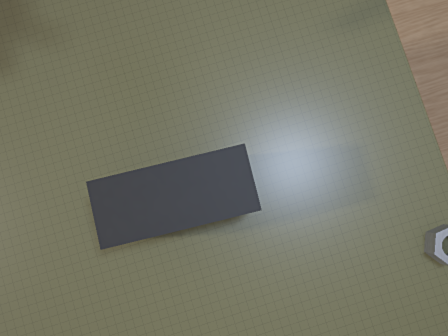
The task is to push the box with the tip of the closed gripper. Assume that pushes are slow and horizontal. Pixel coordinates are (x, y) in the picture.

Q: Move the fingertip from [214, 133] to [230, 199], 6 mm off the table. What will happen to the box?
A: It slides, and turns clockwise by about 30° (seen from above).
